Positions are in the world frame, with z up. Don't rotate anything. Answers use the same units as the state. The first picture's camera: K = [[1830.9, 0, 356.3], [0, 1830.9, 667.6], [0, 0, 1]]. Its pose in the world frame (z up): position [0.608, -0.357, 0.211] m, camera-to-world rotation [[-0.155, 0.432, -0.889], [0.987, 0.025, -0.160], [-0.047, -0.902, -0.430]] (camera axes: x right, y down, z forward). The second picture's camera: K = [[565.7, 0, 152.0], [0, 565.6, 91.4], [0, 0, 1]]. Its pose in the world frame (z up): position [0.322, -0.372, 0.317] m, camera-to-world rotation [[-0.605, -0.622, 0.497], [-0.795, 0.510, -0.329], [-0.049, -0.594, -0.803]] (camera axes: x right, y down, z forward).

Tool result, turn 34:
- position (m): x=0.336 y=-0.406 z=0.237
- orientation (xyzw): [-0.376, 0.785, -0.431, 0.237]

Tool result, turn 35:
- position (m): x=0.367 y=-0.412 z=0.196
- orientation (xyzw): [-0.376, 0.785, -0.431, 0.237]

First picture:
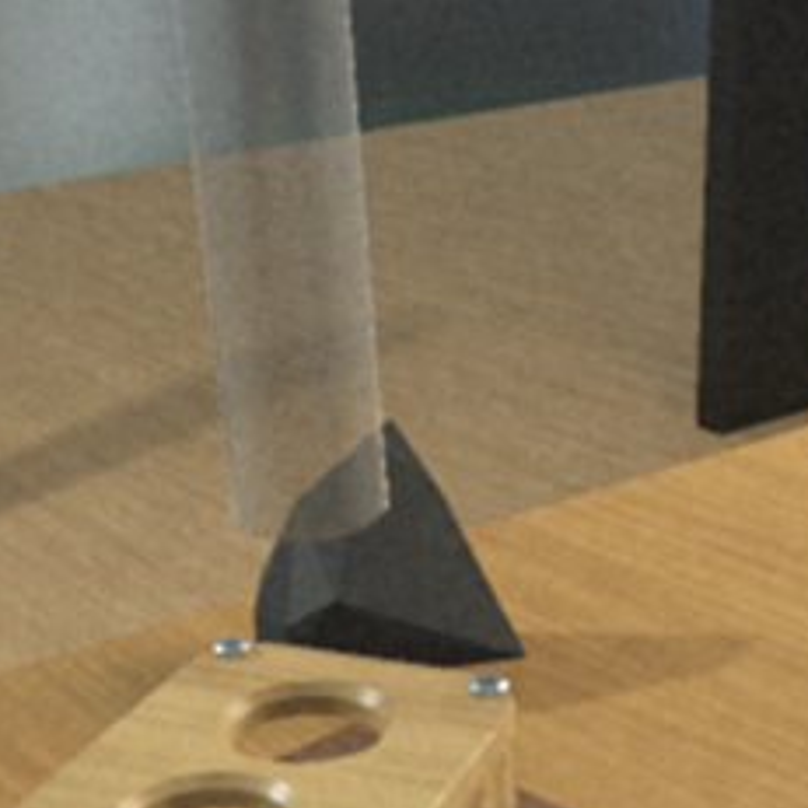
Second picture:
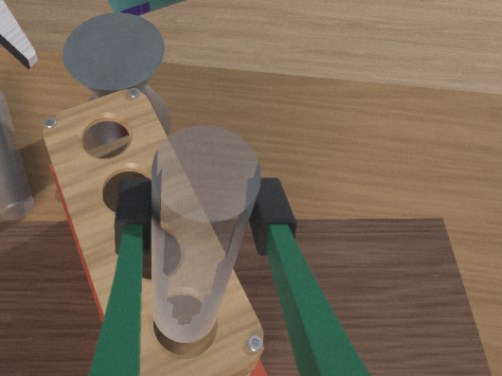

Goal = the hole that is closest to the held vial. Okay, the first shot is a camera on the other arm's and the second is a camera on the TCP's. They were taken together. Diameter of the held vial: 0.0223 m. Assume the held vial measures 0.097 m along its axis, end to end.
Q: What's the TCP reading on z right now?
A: 0.196 m

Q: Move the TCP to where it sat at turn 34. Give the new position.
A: x=0.336 y=-0.406 z=0.237

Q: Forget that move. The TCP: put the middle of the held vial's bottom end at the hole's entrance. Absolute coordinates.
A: x=0.370 y=-0.414 z=0.165

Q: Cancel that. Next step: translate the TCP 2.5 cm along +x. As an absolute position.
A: x=0.392 y=-0.412 z=0.196
